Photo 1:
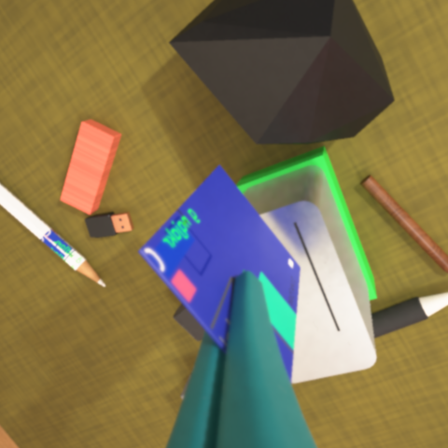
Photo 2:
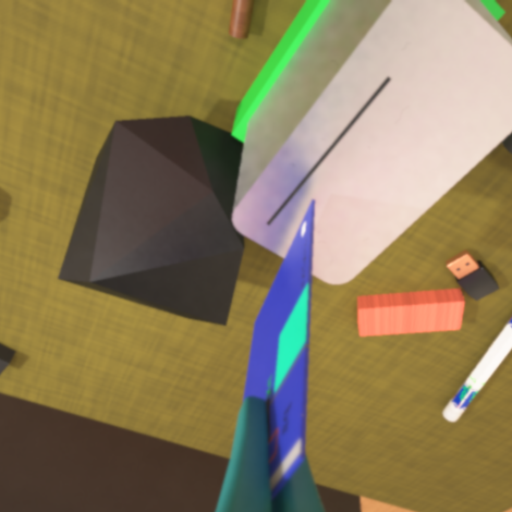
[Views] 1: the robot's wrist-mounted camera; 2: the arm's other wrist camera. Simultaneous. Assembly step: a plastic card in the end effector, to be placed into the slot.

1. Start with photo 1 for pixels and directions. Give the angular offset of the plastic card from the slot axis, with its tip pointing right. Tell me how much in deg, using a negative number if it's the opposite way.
-2
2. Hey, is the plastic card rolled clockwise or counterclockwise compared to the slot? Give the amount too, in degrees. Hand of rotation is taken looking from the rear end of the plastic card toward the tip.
15 deg counterclockwise
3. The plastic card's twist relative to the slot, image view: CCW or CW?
CCW
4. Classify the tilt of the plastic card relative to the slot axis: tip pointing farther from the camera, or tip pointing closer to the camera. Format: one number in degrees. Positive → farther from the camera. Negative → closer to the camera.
2
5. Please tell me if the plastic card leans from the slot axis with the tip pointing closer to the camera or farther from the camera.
farther
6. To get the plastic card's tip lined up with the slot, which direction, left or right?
right
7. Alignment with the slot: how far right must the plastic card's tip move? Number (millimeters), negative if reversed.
29.0
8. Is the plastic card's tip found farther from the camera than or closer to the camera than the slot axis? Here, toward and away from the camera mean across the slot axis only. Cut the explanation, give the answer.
closer
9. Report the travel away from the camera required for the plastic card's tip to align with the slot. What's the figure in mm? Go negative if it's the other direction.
23.0
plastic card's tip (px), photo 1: [260, 217]
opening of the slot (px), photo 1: [317, 278]
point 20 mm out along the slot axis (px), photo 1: [315, 302]
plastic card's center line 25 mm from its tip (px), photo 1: [251, 240]
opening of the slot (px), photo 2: [321, 159]
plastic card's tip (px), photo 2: [281, 267]
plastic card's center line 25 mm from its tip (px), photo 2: [276, 320]
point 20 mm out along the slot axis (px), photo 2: [323, 198]
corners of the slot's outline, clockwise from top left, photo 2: [385, 79], [388, 82], [271, 223], [268, 221]
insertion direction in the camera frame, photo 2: [0.05, -0.72, 0.69]
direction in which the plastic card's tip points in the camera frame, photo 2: [0.09, -0.70, 0.71]
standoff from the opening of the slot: 4.9 mm
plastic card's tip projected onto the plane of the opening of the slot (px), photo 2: [282, 257]
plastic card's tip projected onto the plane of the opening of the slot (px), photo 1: [262, 213]
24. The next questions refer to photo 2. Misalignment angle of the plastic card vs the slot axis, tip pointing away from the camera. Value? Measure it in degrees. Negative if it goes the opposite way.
2
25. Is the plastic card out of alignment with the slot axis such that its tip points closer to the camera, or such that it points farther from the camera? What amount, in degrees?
2 deg farther
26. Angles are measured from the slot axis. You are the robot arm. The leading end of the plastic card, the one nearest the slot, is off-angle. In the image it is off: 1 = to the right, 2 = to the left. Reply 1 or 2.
1
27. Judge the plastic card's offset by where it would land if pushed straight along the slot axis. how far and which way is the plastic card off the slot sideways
11.9 mm left
